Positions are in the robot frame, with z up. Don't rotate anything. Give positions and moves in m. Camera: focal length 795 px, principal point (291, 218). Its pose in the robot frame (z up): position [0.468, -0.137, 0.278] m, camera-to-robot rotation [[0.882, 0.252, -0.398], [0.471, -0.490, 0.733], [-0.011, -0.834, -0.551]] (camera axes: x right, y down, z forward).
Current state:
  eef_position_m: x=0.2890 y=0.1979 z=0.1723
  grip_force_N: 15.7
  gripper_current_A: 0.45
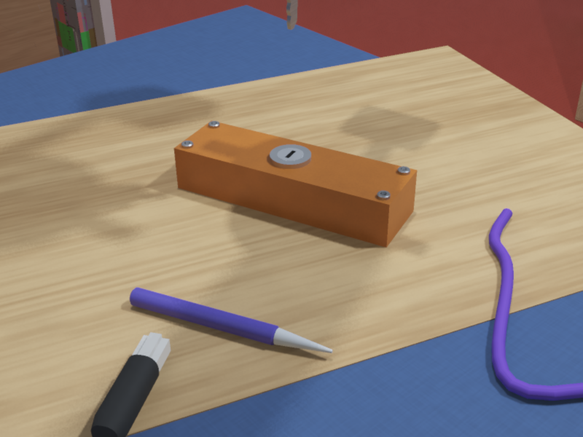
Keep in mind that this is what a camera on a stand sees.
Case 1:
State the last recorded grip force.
15.7 N
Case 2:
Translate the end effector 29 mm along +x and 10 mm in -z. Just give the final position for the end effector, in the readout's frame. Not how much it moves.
x=0.3180 y=0.1979 z=0.1623
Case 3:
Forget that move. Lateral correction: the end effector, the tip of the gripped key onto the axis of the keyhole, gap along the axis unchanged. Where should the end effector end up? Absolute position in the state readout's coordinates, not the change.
x=0.2883 y=0.1972 z=0.1723
